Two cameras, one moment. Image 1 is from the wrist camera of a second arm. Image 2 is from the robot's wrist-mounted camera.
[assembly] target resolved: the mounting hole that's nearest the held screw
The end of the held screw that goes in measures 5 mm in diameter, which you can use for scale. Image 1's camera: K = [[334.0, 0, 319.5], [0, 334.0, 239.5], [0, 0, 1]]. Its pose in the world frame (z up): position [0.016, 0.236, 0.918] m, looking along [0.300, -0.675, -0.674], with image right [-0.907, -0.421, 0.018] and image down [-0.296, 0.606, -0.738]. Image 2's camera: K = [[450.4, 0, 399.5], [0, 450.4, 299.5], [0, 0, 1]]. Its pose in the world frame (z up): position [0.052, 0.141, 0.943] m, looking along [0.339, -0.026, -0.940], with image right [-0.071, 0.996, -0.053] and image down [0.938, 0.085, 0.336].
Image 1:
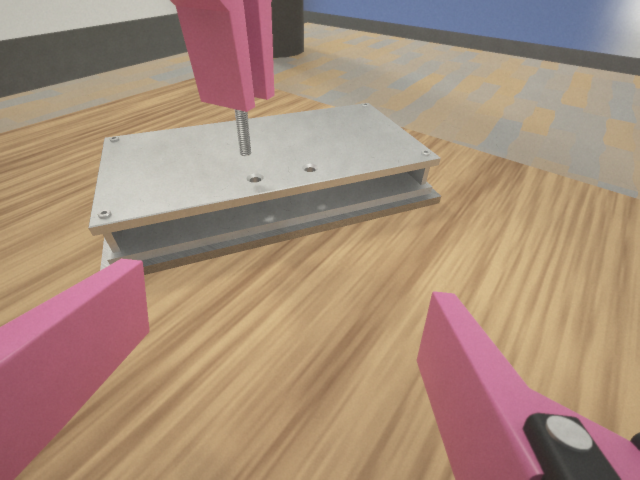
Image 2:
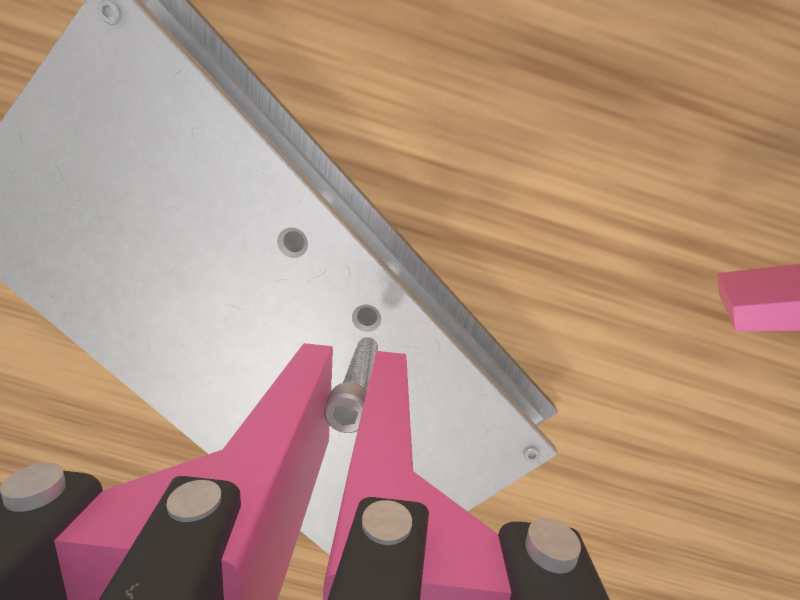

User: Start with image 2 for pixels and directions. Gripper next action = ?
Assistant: Move the held screw 2 mm left and 1 mm to the near side. Then push it straight in.
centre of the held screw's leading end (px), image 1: (245, 153)
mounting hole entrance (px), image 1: (255, 177)
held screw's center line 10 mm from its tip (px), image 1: (243, 131)
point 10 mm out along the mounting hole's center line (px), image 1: (252, 157)
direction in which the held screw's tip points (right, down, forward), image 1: [-0.05, 0.73, 0.68]
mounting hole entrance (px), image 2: (366, 318)
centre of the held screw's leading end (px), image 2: (367, 346)
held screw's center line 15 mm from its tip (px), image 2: (358, 376)
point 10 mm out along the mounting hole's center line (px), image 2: (361, 334)
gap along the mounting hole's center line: 12 mm
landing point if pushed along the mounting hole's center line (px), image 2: (373, 325)
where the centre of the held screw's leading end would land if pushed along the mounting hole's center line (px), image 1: (249, 179)
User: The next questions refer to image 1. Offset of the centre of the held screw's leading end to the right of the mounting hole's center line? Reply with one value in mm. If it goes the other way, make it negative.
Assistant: -3
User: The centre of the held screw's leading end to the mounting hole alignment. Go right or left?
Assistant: right
